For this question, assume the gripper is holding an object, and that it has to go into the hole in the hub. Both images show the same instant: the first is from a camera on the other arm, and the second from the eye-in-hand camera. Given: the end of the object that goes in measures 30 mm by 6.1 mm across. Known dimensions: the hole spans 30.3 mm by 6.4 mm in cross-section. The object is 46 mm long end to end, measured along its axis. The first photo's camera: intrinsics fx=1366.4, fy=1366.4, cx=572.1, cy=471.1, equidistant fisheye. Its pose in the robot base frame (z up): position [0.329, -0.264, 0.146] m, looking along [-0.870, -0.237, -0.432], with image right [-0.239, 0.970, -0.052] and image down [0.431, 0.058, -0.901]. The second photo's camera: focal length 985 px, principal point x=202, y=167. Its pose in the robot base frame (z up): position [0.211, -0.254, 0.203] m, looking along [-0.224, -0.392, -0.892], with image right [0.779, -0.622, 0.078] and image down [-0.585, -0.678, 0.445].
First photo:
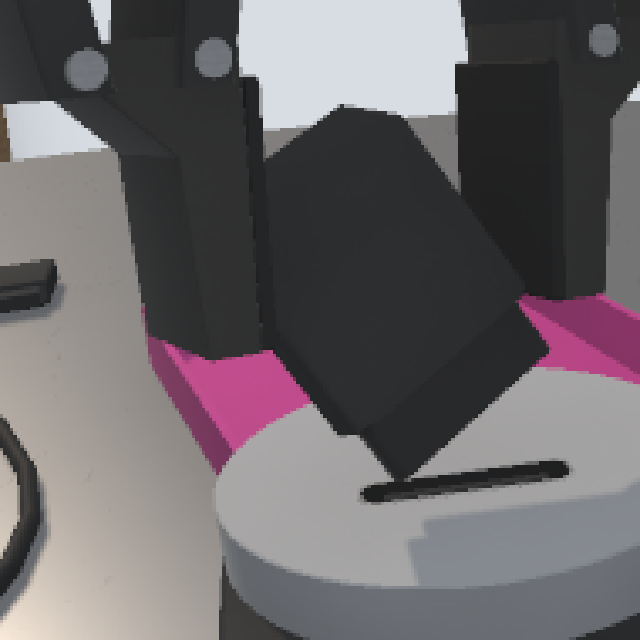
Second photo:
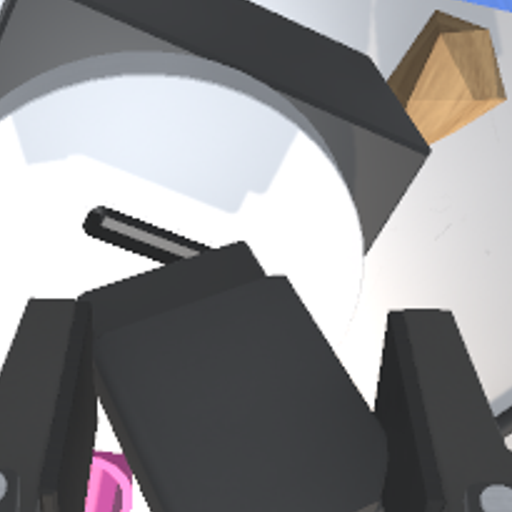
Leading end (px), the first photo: x=474, y=413
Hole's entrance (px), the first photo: x=465, y=481
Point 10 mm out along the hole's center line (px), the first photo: x=459, y=417
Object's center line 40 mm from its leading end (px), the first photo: x=301, y=184
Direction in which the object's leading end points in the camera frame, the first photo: [0.57, 0.77, 0.29]
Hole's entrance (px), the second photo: x=169, y=248
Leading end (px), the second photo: x=162, y=275
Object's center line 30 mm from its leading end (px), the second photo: x=252, y=440
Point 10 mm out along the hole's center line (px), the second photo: x=172, y=281
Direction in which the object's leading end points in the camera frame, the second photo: [-0.44, -0.70, 0.56]
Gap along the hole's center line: 10.7 mm
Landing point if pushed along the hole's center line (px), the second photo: x=160, y=240
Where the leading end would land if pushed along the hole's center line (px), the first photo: x=480, y=481
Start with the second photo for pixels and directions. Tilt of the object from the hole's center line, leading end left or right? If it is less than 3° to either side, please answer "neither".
Left
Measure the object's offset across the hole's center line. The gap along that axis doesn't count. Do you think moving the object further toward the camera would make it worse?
Yes
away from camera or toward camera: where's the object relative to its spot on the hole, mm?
toward camera, 1.6 mm
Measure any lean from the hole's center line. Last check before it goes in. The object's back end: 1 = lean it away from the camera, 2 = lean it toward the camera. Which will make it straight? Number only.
2
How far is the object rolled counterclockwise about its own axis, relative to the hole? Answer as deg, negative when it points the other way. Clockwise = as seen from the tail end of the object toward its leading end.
25
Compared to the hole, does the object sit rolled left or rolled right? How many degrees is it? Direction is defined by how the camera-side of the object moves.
Left, 25°
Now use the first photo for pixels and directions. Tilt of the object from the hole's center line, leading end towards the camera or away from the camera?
Towards
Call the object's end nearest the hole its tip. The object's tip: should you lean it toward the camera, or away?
away
